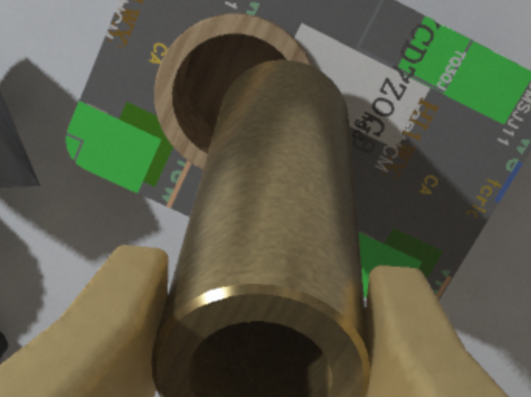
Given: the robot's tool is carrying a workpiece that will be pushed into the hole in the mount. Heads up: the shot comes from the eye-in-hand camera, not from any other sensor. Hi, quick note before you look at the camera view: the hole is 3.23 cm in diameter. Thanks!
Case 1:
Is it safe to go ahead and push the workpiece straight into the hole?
No. Swing the workpiece's back end 11° toward the top of the picture, pivoting on its tip. Shift the workpiece 12.1 mm left and 4.0 mm toward the top of the picture. Then guide it straight in.
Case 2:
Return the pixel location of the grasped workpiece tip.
(284, 122)
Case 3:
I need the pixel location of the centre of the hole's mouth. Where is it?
(236, 99)
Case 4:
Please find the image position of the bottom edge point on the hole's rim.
(237, 161)
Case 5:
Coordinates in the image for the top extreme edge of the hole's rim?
(234, 33)
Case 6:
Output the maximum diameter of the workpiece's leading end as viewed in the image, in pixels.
129
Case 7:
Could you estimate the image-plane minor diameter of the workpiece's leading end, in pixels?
118
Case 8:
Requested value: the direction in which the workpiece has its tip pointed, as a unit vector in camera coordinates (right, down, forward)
[0.03, -0.51, 0.86]
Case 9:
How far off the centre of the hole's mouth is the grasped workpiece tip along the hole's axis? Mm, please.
Unclear from nearly end-on: about 4 to 25 mm. A side view would settle it.
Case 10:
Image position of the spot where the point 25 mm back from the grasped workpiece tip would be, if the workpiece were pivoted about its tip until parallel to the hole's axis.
(282, 147)
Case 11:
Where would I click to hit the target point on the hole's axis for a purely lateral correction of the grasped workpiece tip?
(233, 105)
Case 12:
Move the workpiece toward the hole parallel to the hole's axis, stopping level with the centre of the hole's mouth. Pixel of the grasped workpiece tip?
(284, 115)
